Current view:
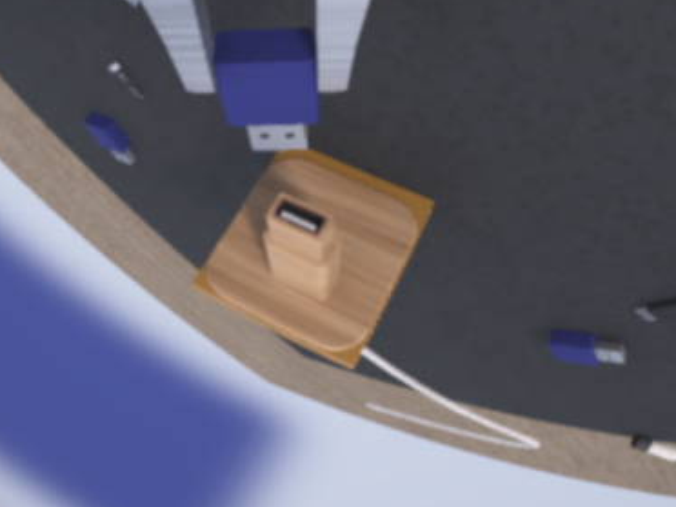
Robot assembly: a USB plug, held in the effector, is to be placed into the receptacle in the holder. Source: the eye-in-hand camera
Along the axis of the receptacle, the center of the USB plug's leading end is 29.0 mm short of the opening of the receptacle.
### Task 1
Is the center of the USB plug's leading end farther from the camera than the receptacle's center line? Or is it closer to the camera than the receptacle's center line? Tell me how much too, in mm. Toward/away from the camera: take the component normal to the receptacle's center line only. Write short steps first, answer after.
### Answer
Tip at [280, 141], receptacle at [299, 216]
Gap along the axis ≈ 29.0 mm
Pushed straight in, it lands at [287, 201]
Its miss has a component of 16.8 px farther from the camera
Scale that way ≈ 3.44 px/mm
Offset = 16.8 / 3.44 = 4.9 mm
Final answer: Farther, 4.9 mm

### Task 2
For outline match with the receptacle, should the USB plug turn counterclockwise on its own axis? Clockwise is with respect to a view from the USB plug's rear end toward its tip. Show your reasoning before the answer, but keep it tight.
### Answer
Across its tip, its midline runs from [253, 142] to [307, 140]
Matched to the receptacle, that would run from [257, 131] to [304, 151]
So it's rolled about 28° counterclockwise
Final answer: No

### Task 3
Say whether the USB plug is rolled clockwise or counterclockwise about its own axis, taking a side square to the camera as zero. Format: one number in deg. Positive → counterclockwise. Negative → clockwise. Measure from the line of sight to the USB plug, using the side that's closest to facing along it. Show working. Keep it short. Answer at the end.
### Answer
Across its tip, its midline runs from [253, 142] to [307, 140]
Square to the camera, that would run from [253, 146] to [306, 136]
So it's rolled about 10° clockwise
Final answer: -10
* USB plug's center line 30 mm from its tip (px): [264, 51]
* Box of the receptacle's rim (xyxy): [274, 199, 325, 234]
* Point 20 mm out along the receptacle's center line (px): [296, 179]
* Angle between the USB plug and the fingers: 2°
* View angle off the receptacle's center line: 26°
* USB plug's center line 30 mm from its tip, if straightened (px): [269, 53]
